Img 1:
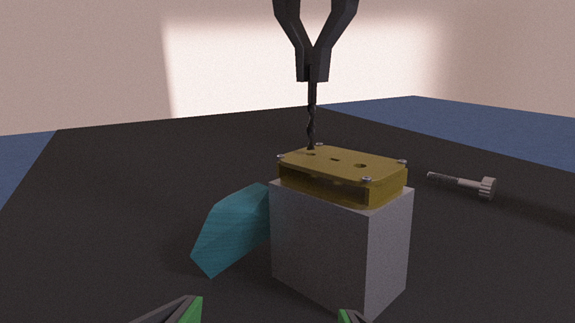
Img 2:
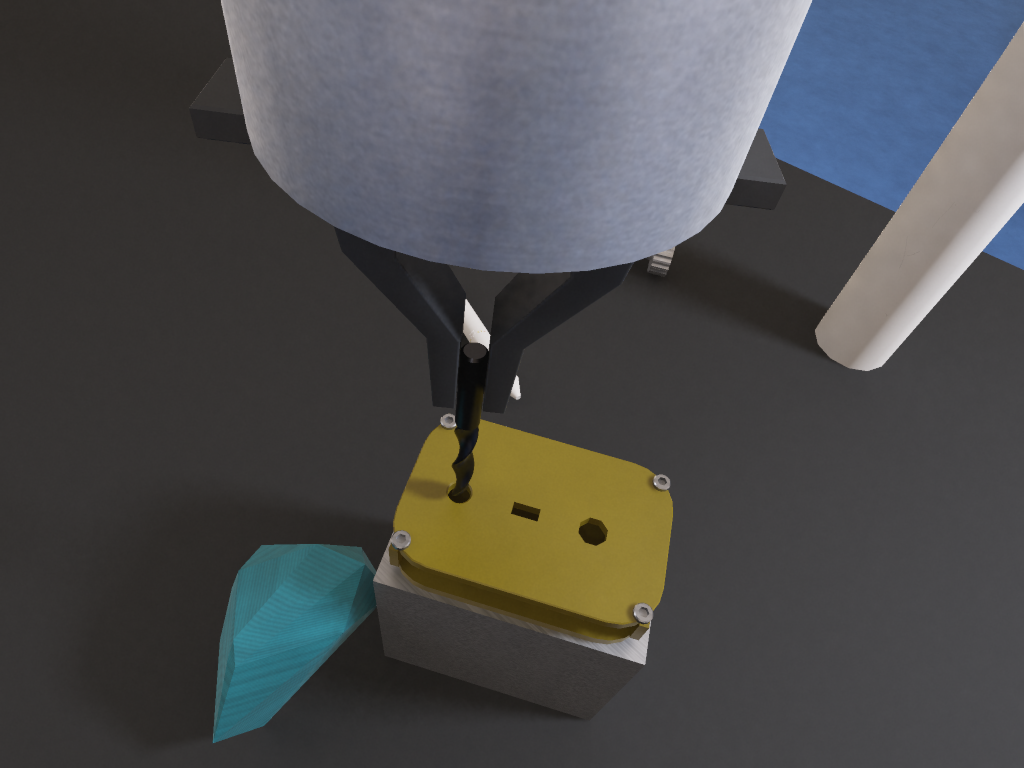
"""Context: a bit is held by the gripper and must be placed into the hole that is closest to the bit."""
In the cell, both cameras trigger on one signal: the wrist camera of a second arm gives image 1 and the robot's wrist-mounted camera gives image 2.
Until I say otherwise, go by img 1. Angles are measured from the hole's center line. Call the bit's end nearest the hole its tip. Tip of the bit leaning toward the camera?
Yes

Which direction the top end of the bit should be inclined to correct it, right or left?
It should be inclined to the left.

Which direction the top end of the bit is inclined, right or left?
It is inclined to the right.

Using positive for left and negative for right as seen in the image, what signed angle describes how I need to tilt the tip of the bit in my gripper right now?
-1.6°

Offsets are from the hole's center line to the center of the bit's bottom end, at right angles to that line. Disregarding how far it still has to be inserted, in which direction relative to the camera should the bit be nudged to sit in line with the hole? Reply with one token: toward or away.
away

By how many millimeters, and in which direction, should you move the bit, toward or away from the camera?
1 mm away from the camera

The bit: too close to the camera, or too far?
Too close
